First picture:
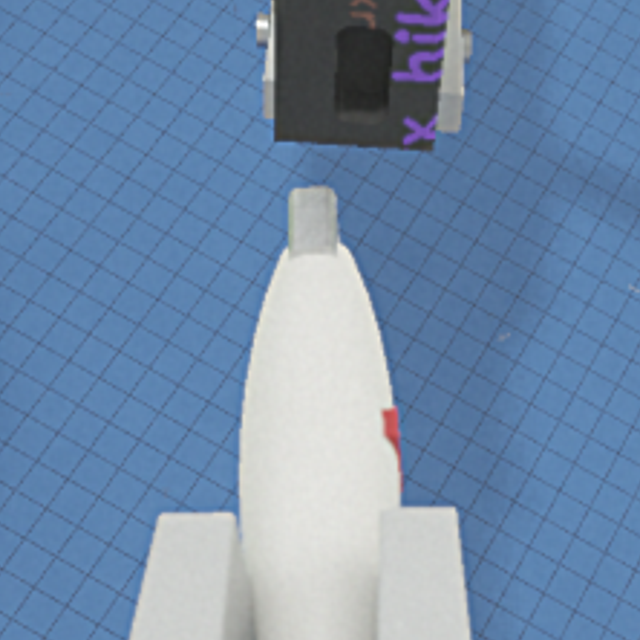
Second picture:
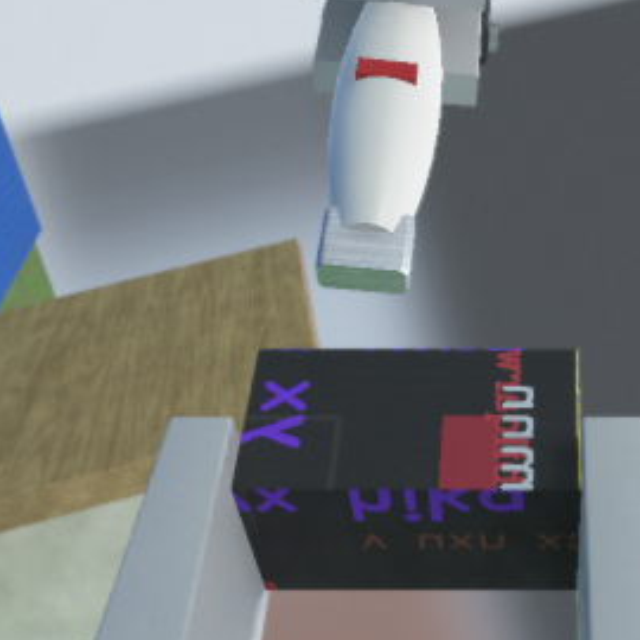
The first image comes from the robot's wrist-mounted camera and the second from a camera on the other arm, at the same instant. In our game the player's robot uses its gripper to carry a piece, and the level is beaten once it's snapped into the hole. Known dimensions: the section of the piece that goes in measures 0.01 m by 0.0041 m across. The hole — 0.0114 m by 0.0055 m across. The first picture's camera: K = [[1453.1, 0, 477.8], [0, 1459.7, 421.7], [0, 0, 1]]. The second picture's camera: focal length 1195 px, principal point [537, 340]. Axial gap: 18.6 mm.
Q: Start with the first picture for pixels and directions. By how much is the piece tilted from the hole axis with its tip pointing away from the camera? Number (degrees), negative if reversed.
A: 1
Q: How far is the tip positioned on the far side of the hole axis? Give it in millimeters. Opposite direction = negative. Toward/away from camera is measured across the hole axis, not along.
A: 3.5
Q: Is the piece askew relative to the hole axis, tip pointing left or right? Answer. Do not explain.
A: Left
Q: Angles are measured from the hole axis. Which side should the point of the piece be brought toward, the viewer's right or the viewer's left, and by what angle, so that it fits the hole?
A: The viewer's right, 3°
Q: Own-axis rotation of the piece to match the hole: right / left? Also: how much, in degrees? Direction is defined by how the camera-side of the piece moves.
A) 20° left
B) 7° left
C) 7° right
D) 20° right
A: C
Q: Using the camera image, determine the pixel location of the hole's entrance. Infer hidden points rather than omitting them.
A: [362, 76]
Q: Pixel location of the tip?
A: [316, 228]
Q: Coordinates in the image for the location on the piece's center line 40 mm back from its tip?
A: [321, 588]
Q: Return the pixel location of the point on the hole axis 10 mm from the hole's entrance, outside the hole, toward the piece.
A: [359, 141]
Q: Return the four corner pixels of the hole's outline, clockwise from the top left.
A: [336, 24], [394, 28], [387, 125], [332, 121]
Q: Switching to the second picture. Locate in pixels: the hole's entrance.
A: [375, 394]
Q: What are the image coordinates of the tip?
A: [362, 279]
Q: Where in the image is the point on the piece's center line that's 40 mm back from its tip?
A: [396, 41]
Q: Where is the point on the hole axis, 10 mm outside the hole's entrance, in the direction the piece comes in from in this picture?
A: [384, 316]
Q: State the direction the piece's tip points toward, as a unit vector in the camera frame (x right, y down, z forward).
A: [-0.02, 0.79, -0.61]
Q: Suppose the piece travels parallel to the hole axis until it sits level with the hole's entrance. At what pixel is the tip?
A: [343, 417]
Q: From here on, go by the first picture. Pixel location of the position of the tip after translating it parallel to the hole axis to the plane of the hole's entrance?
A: [325, 102]
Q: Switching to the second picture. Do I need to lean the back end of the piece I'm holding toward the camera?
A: No.
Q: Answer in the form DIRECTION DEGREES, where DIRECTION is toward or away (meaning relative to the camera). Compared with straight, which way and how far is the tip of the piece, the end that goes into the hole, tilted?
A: away 3
